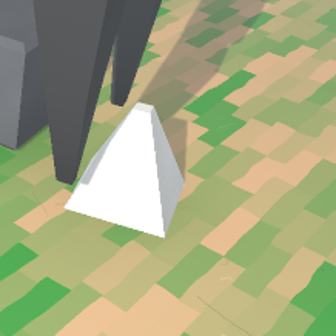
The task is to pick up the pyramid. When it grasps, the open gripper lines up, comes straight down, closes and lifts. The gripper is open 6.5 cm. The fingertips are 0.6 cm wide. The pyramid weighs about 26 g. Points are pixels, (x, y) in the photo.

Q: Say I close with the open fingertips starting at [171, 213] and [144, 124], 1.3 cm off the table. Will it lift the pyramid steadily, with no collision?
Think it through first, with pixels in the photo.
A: Way in: clear.
The fingers overlap it by 2.2 cm from their tips.
They meet a corner or a slope.
That's too steep for friction to hold.
Answer: No.
